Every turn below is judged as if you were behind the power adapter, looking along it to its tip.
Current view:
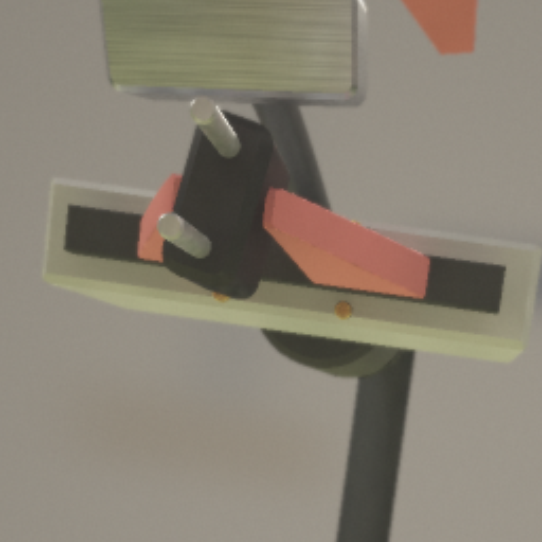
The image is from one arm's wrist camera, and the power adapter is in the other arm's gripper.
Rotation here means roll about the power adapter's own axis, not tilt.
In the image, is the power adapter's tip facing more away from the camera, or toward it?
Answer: Toward
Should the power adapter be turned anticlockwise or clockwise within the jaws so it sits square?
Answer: Clockwise
